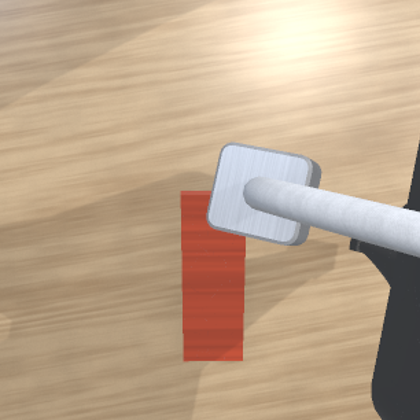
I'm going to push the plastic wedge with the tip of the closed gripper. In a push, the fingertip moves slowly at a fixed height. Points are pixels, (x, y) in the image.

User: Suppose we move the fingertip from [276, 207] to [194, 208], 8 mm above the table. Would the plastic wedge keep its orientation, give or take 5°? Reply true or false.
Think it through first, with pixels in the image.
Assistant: In the image, it goes mostly left.
The center of mass is at [212, 253].
The push's line passes above the center of mass.
Pushing left, above the center of mass, turns it counterclockwise.
Answer: false
